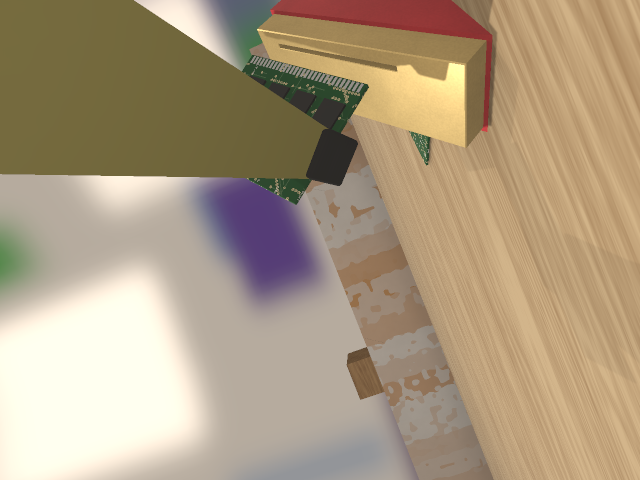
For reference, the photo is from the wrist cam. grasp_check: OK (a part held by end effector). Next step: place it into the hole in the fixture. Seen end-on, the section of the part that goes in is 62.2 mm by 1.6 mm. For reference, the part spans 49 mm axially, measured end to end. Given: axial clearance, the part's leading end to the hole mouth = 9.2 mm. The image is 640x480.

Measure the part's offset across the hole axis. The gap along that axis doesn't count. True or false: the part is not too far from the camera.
False

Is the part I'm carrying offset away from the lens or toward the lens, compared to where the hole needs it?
It's offset away from the lens.

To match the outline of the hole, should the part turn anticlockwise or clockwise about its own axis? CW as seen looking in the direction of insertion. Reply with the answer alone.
anticlockwise

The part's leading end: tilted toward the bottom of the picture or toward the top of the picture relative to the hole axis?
up

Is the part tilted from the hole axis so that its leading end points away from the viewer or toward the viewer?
toward
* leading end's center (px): (304, 69)
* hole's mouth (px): (330, 56)
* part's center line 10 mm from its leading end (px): (291, 90)
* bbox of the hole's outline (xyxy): [279, 44, 395, 71]
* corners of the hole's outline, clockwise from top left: (279, 44), (394, 66), (395, 71), (280, 48)
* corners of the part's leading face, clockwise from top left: (254, 54), (365, 83), (366, 86), (256, 57)
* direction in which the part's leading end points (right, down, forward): [0.52, -0.85, 0.04]
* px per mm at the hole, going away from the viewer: 1.5
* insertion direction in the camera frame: [0.64, -0.73, 0.24]
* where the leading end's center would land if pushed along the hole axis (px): (319, 54)
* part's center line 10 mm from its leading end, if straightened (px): (288, 84)
